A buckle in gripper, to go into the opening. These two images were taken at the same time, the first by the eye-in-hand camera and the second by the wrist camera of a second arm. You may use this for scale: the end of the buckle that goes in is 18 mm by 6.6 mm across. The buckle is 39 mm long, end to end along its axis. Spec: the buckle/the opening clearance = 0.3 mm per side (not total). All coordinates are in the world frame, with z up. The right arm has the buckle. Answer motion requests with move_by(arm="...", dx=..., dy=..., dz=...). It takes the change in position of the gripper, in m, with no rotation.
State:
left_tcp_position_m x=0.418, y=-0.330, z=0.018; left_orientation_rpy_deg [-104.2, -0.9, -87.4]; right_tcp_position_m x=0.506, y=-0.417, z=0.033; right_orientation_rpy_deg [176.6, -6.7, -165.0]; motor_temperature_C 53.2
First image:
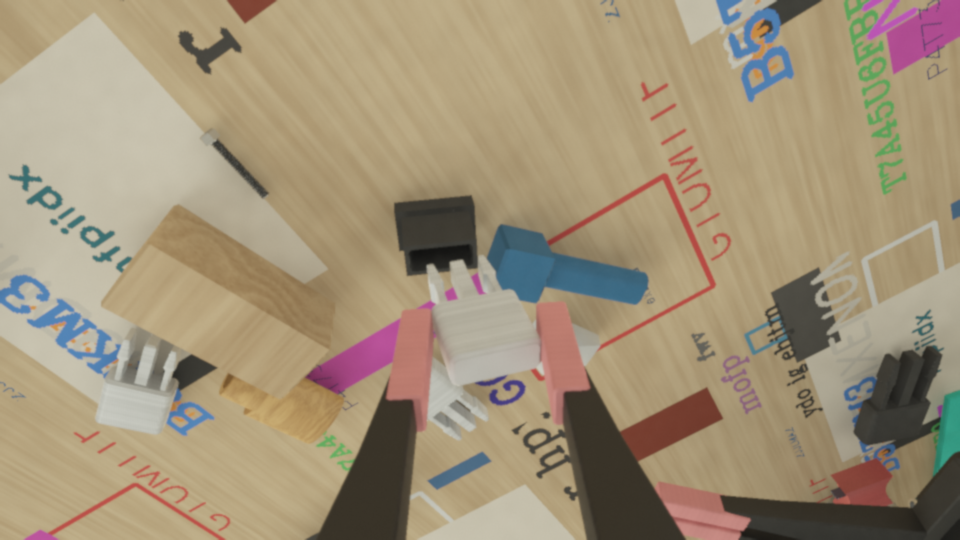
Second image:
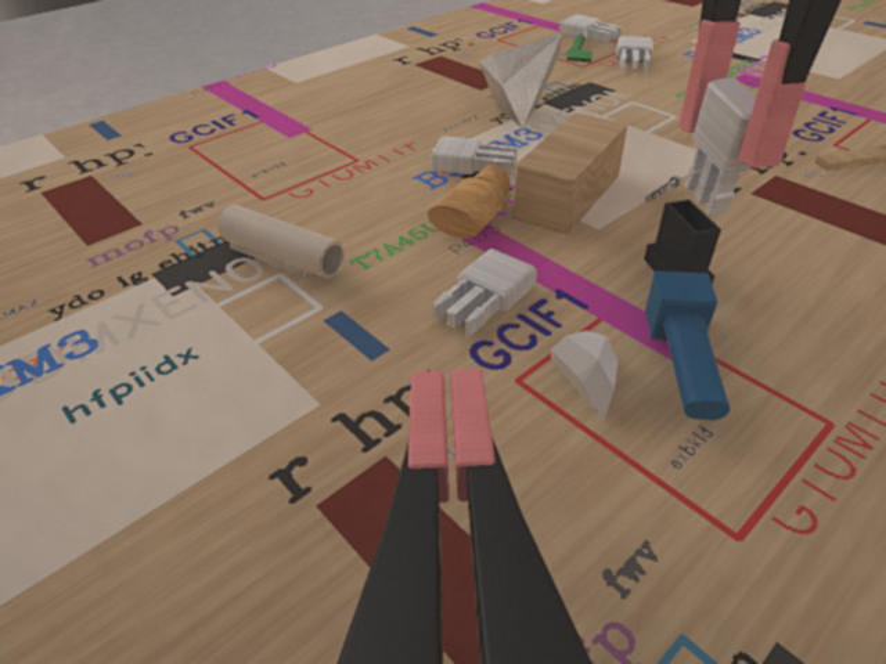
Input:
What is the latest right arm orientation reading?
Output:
[176.6, -6.7, -165.0]
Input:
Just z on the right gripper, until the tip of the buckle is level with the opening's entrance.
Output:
move_by(arm="right", dx=0.000, dy=0.000, dz=-0.008)
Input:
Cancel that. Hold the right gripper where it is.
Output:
move_by(arm="right", dx=0.000, dy=0.000, dz=0.000)
